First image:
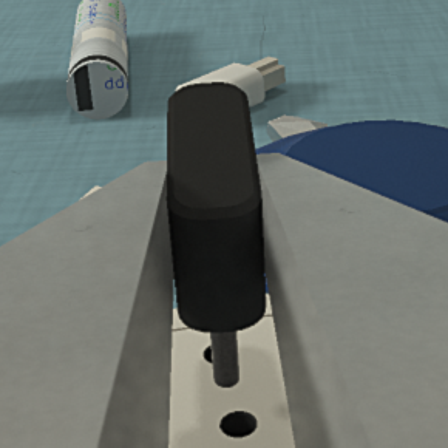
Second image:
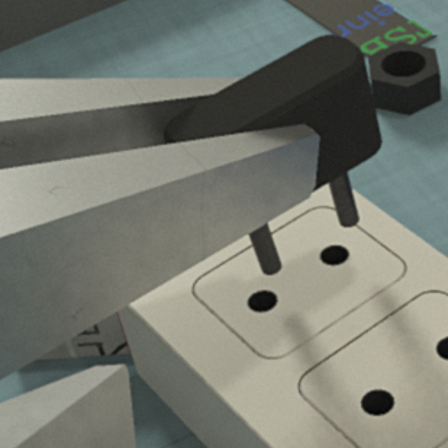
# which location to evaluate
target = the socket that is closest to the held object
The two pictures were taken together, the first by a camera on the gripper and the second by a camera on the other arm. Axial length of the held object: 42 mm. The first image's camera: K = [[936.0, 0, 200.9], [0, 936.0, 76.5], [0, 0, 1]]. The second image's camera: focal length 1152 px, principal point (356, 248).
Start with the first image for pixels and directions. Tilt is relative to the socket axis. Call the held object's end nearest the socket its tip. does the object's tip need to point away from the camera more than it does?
no

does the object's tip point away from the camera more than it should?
yes

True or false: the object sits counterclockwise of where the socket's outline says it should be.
False.

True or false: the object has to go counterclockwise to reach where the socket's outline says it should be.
True.

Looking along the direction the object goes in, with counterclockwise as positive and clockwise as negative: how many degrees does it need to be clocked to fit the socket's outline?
7°

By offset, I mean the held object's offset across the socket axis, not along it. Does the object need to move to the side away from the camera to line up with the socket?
No
